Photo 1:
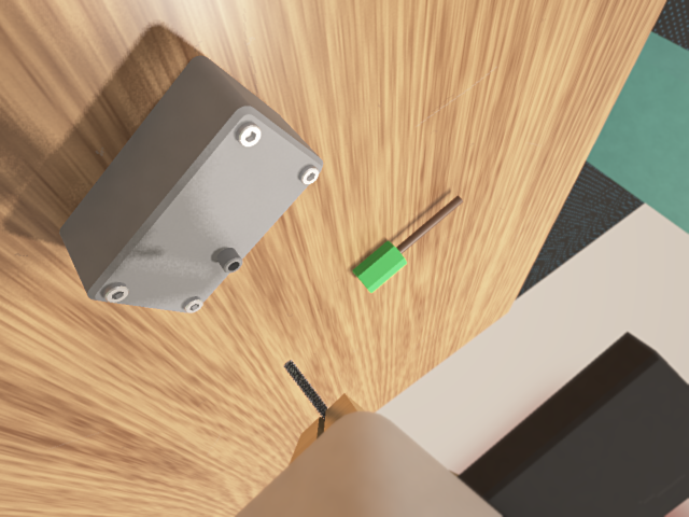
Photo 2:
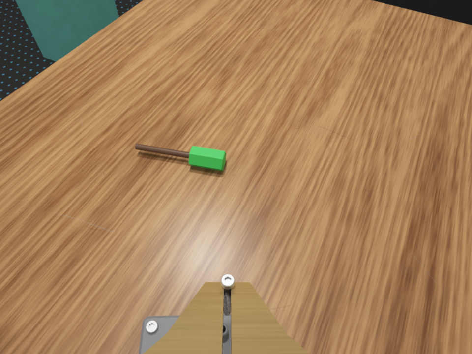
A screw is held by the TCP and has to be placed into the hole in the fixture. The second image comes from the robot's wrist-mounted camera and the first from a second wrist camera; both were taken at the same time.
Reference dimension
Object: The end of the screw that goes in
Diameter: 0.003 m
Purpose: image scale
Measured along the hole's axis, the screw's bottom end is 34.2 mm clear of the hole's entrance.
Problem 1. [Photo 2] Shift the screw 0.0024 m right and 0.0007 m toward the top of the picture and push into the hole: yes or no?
No. That move goes the wrong way. Tilt the screw's back end 8.9 degrees toward the bottom of the picture, pivoting on its tip. Move the screw 0.0024 m left and 0.0007 m toward the top of the picture. Then guide it straight in.
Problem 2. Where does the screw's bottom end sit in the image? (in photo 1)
[287, 362]
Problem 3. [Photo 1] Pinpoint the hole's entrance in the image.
[233, 266]
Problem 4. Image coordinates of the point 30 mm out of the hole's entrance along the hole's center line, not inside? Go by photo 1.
[286, 344]
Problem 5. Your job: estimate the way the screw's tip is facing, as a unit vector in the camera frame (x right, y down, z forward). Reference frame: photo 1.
[-0.63, -0.71, 0.32]
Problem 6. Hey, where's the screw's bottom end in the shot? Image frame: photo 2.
[227, 312]
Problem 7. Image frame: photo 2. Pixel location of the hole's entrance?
[221, 329]
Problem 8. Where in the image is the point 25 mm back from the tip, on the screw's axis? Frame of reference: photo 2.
[227, 281]
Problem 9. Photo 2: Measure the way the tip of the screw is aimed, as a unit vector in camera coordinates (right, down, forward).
[-0.03, 0.71, 0.71]
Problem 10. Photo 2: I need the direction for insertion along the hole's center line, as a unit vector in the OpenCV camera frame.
[-0.02, 0.59, 0.81]
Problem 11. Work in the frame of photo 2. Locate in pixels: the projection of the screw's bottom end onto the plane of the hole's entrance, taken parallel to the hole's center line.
[226, 330]
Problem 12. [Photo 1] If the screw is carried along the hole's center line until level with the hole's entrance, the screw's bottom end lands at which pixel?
[227, 271]
